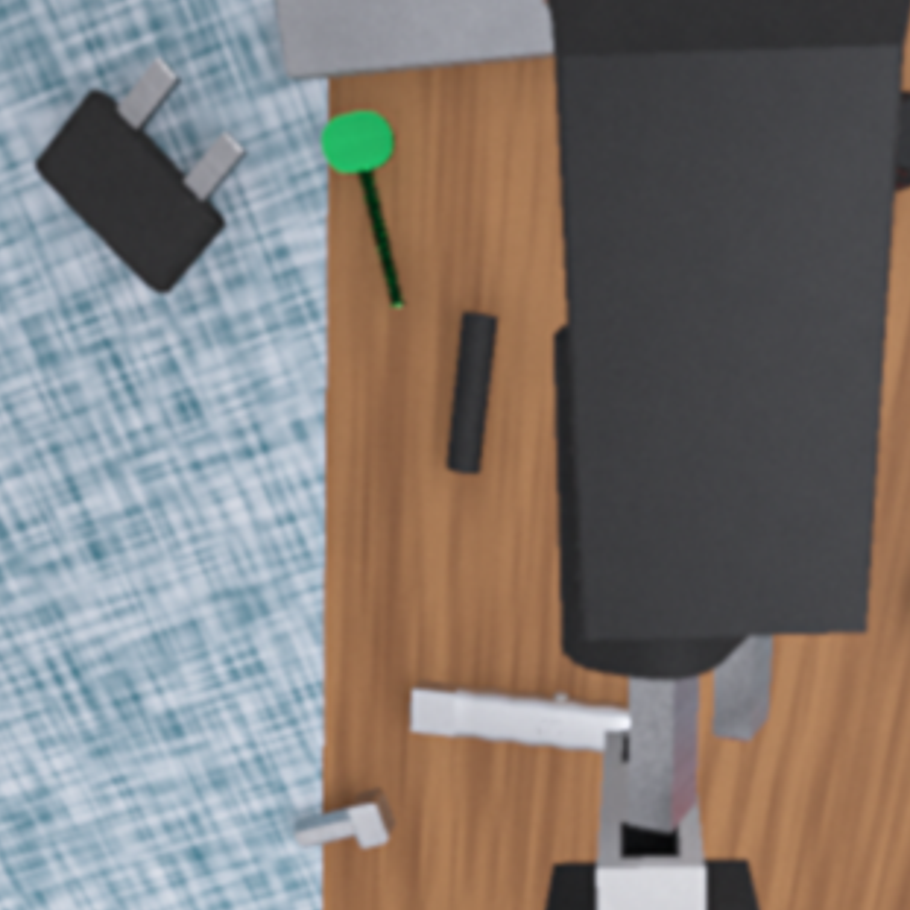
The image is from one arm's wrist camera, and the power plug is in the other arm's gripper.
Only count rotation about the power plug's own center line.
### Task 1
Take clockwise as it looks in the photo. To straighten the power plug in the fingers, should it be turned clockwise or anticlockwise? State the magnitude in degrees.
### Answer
23° anticlockwise
